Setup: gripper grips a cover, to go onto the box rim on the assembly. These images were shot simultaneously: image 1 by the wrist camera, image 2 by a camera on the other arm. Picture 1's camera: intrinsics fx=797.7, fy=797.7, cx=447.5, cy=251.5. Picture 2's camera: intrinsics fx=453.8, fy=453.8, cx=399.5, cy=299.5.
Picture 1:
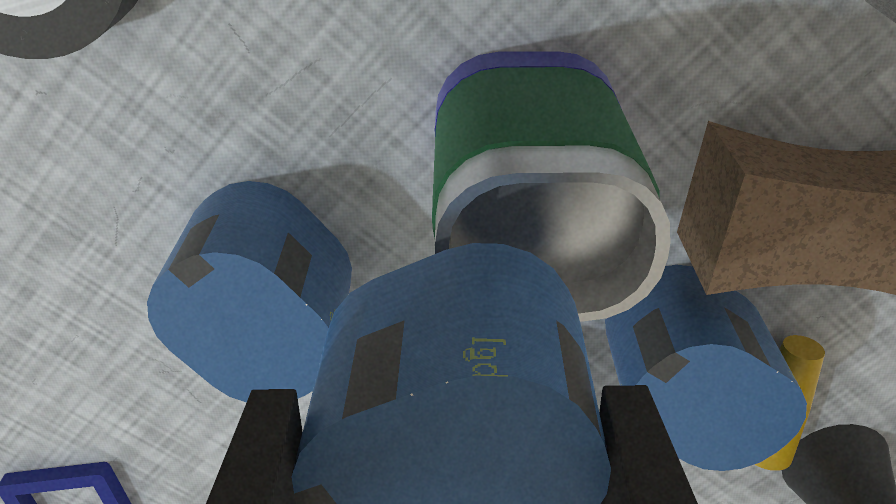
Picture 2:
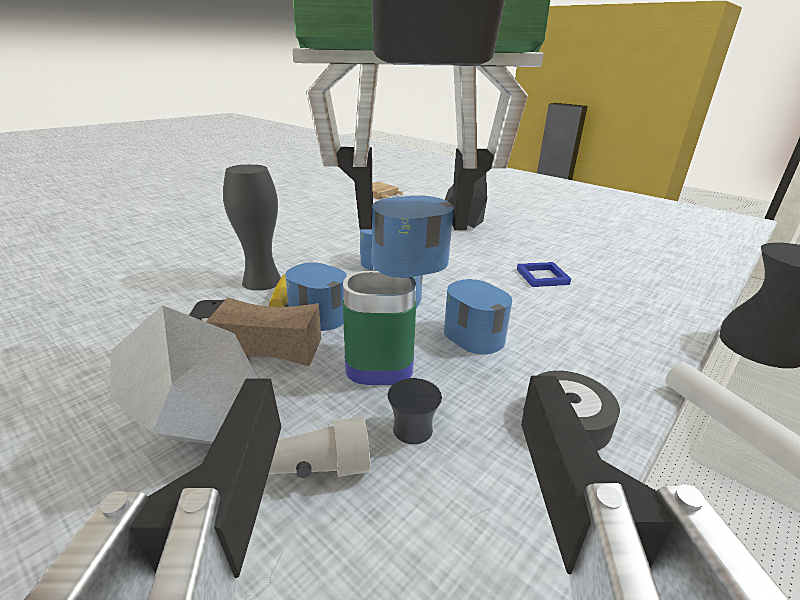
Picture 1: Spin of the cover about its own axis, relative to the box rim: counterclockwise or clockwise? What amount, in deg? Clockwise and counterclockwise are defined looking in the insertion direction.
Counterclockwise, 25°
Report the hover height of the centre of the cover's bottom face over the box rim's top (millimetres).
6.3 mm
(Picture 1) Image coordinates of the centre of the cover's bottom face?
(452, 338)
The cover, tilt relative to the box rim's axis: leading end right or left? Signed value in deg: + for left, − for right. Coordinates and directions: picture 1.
-1
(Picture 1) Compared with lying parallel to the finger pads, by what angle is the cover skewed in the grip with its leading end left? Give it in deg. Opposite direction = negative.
-1
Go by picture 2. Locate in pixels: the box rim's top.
(379, 282)
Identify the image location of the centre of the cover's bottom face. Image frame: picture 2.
(410, 262)
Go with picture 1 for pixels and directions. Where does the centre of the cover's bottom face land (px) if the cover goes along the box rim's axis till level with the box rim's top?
(452, 317)
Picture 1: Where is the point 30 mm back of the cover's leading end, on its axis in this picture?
(450, 463)
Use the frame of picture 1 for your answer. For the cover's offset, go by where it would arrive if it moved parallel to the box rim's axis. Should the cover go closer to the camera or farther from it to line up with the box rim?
Closer
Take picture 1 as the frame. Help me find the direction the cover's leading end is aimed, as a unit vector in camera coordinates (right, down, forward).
[0.02, -0.51, 0.86]
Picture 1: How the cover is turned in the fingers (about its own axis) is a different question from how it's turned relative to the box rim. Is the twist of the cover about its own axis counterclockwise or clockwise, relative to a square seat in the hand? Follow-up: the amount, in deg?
Counterclockwise, 25°
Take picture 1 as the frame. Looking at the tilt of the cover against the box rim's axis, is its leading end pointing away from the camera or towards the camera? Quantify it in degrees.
Away, 1°
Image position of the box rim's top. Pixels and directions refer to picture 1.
(551, 251)
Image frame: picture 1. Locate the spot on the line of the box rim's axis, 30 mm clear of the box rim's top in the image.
(574, 361)
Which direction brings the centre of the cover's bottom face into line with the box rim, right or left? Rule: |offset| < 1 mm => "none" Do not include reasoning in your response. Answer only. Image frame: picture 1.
Right
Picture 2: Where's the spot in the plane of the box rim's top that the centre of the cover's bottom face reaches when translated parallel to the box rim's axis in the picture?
(409, 272)
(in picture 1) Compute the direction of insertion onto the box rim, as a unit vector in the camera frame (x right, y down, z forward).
[0.00, -0.53, 0.85]
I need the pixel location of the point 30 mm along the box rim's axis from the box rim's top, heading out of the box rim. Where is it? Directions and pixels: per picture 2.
(379, 232)
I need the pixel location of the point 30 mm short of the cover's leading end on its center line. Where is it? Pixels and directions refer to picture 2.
(412, 213)
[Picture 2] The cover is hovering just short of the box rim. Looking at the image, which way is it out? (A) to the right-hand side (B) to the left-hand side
A
